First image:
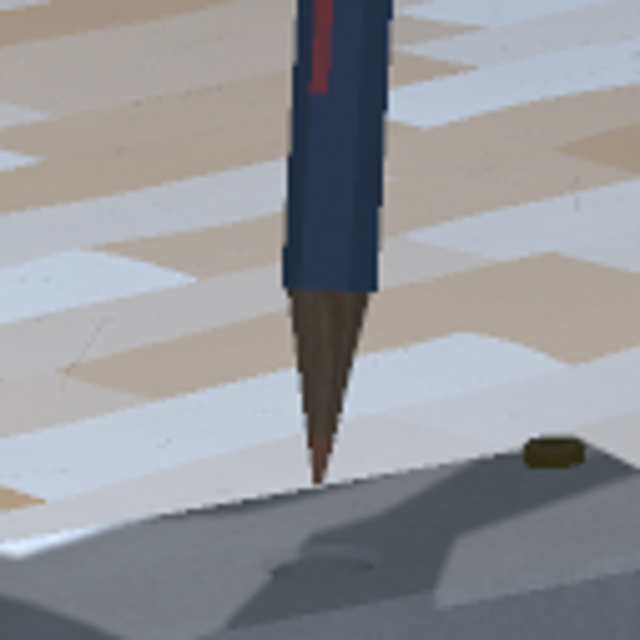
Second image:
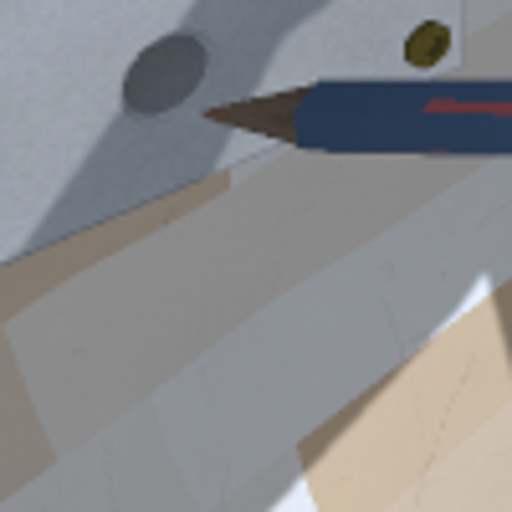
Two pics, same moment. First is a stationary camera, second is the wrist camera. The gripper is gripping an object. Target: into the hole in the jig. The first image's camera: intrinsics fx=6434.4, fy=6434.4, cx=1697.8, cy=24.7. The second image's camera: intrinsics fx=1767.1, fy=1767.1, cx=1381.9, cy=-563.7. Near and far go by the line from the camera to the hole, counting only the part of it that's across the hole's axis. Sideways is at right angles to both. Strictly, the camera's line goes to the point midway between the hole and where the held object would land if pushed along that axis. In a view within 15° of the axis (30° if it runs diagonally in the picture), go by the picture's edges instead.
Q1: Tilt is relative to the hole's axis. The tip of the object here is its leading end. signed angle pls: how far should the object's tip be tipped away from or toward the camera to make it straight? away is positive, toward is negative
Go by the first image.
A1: +16°
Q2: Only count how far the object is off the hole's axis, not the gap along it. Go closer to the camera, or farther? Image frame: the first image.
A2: Farther.
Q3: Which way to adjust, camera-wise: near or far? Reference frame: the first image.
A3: Far.
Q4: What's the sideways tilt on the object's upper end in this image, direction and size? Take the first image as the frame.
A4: Right, 6°
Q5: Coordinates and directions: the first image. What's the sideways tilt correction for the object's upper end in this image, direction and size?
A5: Left, 6°
